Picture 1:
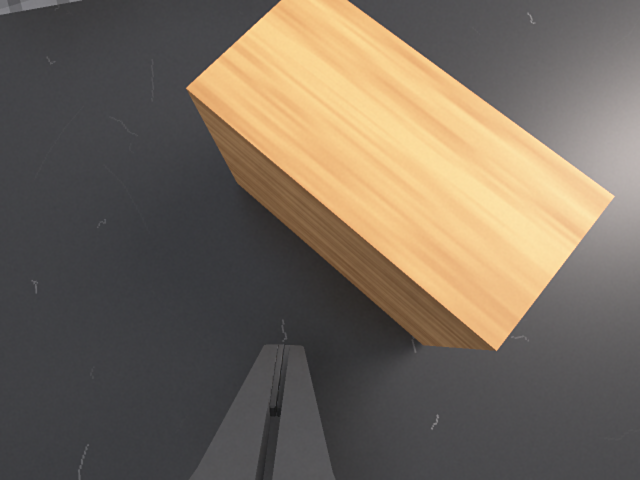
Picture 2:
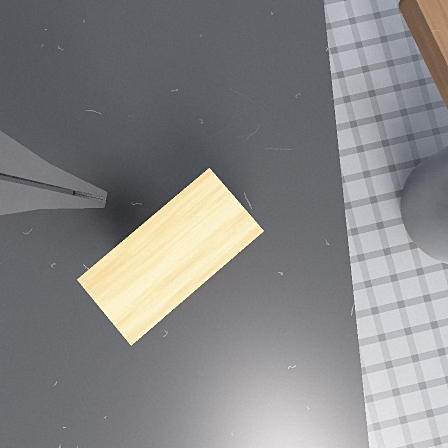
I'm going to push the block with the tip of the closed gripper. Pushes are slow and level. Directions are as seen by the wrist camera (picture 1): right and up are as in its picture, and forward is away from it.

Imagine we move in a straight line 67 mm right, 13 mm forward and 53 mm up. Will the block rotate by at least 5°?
Yes

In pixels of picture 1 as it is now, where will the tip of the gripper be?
[504, 166]

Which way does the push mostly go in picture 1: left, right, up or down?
right

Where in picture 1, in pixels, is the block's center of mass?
[375, 187]
